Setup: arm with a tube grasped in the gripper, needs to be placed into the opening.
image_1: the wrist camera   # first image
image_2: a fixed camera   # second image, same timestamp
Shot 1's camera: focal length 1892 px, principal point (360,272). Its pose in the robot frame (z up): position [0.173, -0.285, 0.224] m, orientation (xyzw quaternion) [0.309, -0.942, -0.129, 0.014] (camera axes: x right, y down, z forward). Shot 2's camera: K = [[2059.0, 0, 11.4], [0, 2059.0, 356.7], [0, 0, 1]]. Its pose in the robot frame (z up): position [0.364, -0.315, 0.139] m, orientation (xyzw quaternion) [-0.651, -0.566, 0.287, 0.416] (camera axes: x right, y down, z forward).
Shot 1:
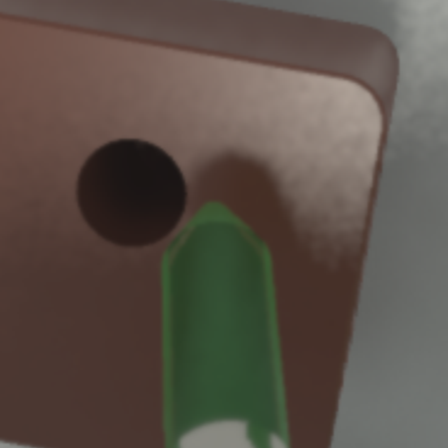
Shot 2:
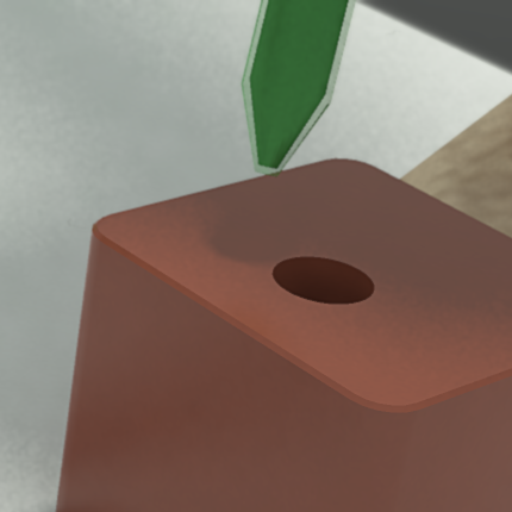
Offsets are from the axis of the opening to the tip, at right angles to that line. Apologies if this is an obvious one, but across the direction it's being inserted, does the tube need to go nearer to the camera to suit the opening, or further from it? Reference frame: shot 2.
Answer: nearer
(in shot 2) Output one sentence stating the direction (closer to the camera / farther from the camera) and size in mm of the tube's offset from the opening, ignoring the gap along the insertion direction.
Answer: The tube is 4.8 mm farther from the camera.
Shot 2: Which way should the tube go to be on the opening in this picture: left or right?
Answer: right
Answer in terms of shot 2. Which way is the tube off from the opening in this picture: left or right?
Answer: left
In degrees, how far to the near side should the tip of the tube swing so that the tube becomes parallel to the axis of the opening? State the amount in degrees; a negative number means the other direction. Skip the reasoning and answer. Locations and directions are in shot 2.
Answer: -22
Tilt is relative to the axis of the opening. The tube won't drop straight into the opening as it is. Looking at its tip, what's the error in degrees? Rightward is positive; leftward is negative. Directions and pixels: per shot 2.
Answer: -4°
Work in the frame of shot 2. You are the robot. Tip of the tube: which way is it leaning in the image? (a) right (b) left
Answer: b
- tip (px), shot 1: (213,212)
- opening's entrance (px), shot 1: (131,193)
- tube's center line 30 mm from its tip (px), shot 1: (225,411)
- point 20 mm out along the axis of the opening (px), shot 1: (93,239)
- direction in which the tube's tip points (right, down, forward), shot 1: [-0.09, -0.58, 0.81]
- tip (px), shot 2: (265,174)
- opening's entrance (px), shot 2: (323,280)
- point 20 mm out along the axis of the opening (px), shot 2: (355,111)
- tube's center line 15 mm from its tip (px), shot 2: (298,39)
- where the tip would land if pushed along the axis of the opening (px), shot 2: (253,248)
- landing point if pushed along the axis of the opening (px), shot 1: (225,192)
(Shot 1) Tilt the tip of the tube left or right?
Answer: Right
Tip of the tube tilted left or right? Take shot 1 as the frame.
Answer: Left
